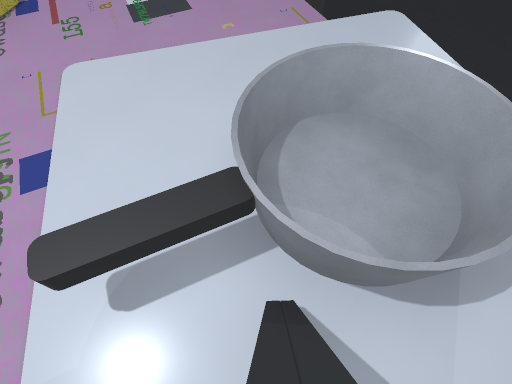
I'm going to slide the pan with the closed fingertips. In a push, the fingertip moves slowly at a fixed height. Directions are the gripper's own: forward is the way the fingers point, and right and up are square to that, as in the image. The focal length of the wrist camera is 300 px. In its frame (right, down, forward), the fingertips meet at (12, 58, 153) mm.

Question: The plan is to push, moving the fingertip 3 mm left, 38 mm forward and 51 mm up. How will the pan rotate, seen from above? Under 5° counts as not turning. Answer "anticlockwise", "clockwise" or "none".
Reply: clockwise

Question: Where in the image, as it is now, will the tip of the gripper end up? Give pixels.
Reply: (268, 200)

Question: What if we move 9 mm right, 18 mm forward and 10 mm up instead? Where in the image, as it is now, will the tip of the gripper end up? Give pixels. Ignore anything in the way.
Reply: (293, 273)
